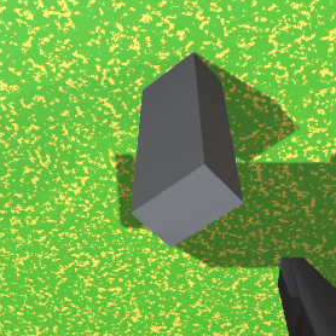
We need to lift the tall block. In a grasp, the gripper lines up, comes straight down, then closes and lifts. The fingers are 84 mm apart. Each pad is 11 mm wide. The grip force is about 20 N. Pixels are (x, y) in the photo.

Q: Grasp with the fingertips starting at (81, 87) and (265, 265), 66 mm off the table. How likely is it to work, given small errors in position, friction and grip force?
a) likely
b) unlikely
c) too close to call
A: a
